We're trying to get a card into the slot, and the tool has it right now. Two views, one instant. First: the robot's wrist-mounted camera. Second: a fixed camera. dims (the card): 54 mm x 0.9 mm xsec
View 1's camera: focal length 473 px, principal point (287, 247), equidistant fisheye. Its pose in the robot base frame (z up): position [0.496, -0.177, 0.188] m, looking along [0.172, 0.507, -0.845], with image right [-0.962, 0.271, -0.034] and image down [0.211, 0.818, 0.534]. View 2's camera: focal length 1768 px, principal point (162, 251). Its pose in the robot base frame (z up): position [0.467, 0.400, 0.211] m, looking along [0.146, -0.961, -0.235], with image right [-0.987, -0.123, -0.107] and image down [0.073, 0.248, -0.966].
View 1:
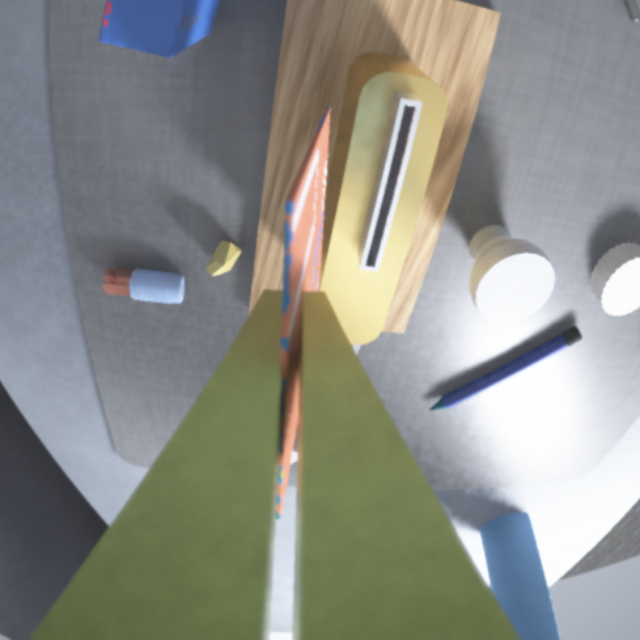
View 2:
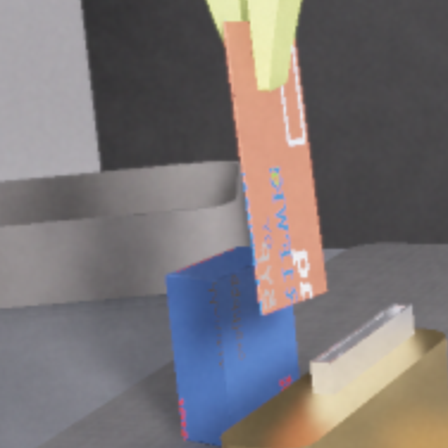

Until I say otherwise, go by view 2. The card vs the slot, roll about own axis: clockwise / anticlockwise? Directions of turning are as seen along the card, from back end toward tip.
Anticlockwise

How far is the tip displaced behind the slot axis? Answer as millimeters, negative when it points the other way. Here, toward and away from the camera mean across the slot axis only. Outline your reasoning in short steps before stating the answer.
View 2: tip at (295, 303), slot at (363, 332)
View 1: tip at (323, 200), slot at (389, 192)
Let g be the gap along the axis, d the offset away from view 2's camera, and s the offset to the right in view 2
s ≈ -19.5 mm
In view 2 it looks 10.4 mm out along the axis: 0.96 g + 0.29 d + 0.01 s = 10.4
In view 1 it looks -4.2 mm out along the axis: 0.46 g - 0.89 d + 0.07 s = -4.2
Solving: g = 8.7 mm, d = 7.7 mm
Final answer: 7.7

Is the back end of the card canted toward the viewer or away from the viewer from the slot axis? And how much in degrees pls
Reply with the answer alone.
10° away

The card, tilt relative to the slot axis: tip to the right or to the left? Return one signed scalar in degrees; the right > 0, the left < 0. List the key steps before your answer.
Tip at (295, 303)
50 mm back along its center line: (274, 140)
If it were straight, that would be at (280, 142)
The difference has a component of 6.5 px to the left
At about 3.35 px/mm, that's 6.5 / 3.35 = 1.9 mm
Its back end leans asin(1.9 / 50) = 2° that way, so its tip points to the right
Final answer: 2
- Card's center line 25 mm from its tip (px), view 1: (317, 231)
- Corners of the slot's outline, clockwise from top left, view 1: (405, 104), (415, 106), (374, 266), (365, 265)
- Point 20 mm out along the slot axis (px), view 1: (400, 223)
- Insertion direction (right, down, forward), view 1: [0.03, -0.53, 0.84]
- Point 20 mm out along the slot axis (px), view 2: (358, 268)
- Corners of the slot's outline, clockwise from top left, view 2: (318, 360), (395, 305), (404, 305), (328, 361)
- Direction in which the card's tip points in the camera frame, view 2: [0.13, 0.99, 0.05]
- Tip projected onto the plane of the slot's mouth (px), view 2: (298, 330)
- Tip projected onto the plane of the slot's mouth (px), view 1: (322, 187)

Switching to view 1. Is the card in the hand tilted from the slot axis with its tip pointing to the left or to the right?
Right
